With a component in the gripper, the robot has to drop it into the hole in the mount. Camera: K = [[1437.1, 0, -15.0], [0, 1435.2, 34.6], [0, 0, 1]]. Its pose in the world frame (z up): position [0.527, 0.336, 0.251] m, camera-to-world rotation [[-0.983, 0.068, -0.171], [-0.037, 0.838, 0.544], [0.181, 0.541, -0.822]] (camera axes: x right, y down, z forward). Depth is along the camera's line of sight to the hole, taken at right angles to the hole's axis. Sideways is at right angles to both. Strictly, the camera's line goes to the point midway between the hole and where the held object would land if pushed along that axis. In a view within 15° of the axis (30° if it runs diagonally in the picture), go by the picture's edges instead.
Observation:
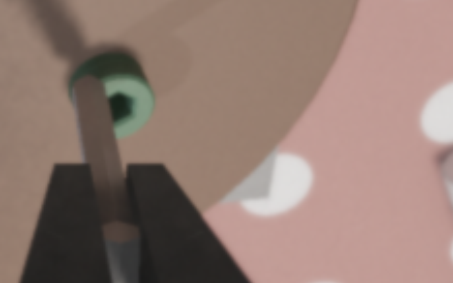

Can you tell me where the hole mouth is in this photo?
(117, 109)
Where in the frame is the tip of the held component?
(88, 90)
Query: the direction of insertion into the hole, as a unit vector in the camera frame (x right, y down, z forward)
[-0.18, -0.54, 0.82]
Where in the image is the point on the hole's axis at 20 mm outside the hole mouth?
(167, 223)
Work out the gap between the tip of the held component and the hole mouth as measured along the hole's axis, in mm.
0.6 mm
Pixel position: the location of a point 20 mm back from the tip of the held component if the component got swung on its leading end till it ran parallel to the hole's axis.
(135, 204)
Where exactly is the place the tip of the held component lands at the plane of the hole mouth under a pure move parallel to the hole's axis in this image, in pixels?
(87, 87)
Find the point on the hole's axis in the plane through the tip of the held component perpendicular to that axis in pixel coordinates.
(118, 112)
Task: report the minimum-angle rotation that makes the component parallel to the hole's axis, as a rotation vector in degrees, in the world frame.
[-14, -11, 0]
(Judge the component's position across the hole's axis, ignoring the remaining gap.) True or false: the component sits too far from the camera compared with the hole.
False
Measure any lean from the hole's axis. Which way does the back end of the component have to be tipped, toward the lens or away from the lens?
Away from the lens
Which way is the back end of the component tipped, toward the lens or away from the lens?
Toward the lens
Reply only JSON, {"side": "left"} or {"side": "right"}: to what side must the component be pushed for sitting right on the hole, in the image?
{"side": "right"}
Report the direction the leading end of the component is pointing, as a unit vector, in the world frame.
[-0.18, 0.23, -0.95]
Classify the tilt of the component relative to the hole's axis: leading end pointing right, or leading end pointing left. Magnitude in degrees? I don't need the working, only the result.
right, 4°
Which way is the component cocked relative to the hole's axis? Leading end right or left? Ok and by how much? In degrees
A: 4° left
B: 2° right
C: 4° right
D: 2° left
C
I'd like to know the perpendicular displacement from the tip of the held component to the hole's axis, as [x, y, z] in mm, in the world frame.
[-3.8, 3.5, 0.0]
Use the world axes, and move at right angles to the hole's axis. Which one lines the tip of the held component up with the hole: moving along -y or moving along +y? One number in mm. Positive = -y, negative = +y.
-3.5
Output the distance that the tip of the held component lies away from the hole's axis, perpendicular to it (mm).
5.2 mm
